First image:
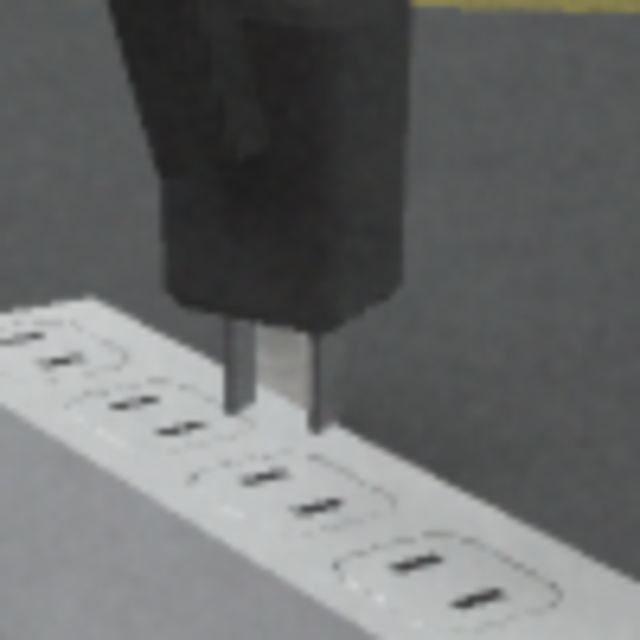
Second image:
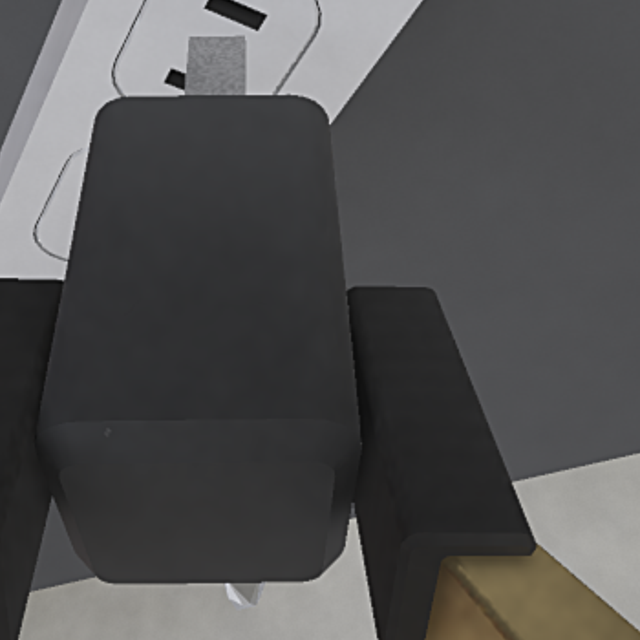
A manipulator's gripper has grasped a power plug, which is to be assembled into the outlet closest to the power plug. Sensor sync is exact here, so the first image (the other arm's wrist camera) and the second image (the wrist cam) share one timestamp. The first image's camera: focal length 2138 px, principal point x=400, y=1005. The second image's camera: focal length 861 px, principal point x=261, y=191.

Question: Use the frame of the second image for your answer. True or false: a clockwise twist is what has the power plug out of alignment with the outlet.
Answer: False
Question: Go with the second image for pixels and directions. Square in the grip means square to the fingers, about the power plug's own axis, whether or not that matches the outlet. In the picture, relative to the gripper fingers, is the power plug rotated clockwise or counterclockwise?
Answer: It's rotated counterclockwise.
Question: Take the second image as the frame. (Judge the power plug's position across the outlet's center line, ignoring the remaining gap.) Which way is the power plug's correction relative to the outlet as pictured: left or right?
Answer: Left
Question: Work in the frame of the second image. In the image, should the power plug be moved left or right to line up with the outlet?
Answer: Left
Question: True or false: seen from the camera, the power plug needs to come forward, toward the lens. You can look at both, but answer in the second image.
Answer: False
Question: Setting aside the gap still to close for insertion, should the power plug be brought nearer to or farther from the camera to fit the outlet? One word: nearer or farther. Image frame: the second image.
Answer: farther
